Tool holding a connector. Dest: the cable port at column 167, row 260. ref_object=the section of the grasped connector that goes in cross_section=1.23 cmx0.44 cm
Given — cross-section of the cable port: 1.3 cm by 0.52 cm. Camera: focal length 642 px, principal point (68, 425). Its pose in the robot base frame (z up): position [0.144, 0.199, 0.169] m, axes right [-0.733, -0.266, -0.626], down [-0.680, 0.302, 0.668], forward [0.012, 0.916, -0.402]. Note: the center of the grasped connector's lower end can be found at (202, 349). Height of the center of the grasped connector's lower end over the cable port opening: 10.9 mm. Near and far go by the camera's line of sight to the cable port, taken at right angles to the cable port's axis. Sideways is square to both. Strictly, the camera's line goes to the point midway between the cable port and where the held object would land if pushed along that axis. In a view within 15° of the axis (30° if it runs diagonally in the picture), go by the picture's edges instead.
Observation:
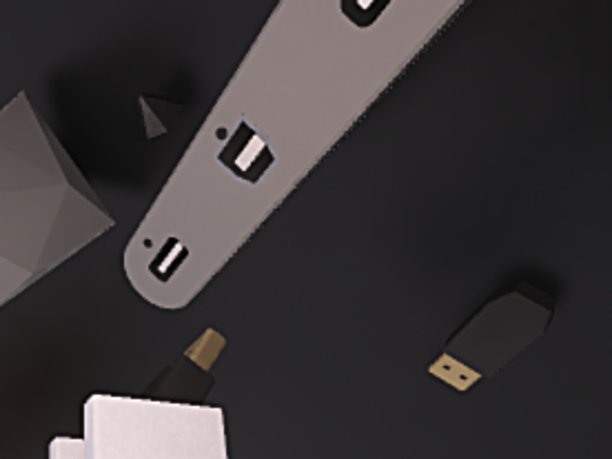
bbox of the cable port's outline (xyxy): [146, 233, 190, 285]
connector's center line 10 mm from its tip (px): (181, 381)
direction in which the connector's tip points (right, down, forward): [0.52, -0.66, 0.54]
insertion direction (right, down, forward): [0.63, -0.67, 0.40]
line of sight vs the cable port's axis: 50°
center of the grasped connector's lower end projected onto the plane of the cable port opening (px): (231, 316)

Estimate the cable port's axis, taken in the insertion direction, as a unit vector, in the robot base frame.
[0.00, 0.00, -1.00]

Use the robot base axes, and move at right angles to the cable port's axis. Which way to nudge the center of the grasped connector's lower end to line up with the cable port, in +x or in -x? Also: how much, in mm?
+x, 17 mm

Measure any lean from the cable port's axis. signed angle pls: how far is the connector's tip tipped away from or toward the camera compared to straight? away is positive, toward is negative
+9°

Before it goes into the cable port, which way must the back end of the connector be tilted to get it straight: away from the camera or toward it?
The back end must be tilted 9° away from the camera.

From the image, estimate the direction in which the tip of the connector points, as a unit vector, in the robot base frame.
[0.08, 0.16, -0.98]

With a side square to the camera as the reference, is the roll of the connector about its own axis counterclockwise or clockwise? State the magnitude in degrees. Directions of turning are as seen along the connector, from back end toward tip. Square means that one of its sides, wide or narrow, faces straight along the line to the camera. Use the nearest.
clockwise, 9°

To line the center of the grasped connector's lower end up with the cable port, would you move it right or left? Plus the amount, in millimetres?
left, 17 mm

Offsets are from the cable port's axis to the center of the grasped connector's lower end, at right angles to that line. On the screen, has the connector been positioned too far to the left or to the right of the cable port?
It has been positioned too far to the right.
